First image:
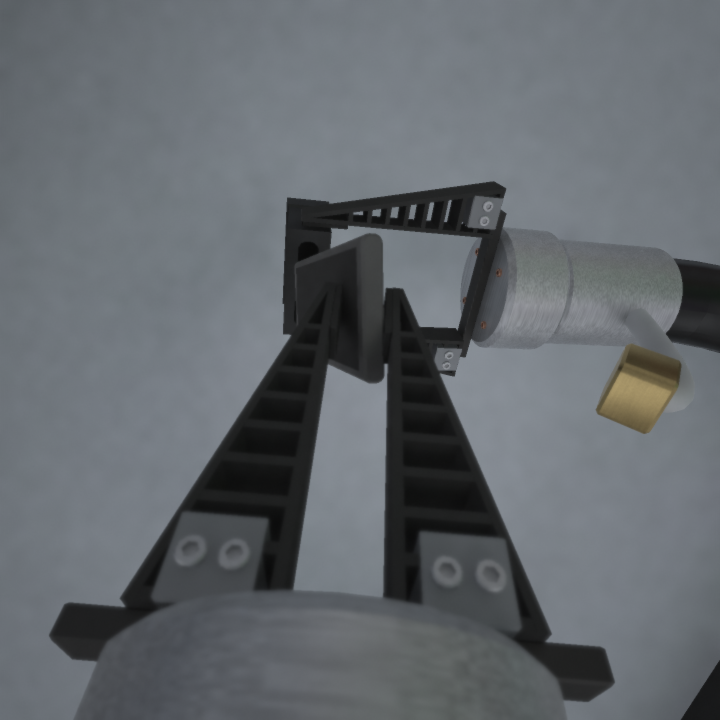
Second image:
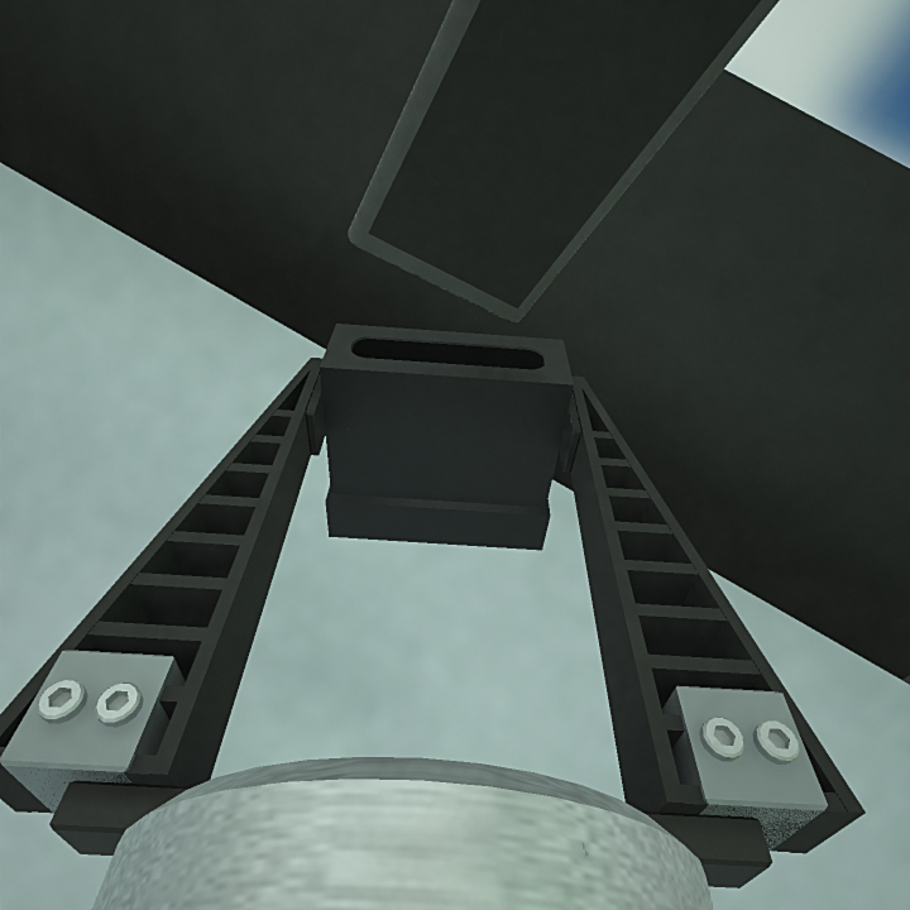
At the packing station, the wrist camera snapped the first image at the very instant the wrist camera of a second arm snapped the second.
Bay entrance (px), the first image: (305, 286)
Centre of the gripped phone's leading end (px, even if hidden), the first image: (302, 307)
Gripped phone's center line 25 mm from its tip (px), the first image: (313, 307)
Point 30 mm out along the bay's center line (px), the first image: (306, 310)
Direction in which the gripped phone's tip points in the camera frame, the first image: [-0.32, -0.11, 0.94]
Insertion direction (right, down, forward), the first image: [-0.11, -0.53, 0.84]
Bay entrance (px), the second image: (448, 352)
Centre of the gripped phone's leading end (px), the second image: (437, 279)
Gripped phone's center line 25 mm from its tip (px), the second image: (491, 193)
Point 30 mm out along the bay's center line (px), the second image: (456, 237)
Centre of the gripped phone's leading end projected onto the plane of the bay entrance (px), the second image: (434, 348)
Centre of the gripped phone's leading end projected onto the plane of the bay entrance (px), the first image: (302, 292)

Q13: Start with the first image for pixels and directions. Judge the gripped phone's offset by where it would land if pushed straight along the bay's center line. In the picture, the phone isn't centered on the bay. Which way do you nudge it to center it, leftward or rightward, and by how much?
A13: Rightward, 2.0 mm

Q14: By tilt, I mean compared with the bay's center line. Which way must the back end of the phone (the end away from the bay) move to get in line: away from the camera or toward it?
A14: Away from the camera

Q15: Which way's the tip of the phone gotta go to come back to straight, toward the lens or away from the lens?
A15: Toward

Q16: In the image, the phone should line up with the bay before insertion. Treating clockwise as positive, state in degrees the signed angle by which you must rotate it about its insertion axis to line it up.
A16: +2.7°

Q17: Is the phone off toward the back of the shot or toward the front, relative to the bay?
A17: Toward the back

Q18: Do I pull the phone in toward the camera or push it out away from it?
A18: Pull it in toward the camera, 3.8 mm.

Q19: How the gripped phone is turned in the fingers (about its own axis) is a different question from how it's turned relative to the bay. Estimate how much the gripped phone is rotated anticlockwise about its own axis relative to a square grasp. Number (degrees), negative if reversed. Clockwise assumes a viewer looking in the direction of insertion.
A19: 6.4

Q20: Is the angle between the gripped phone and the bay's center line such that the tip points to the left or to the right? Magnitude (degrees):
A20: 12.2 degrees left
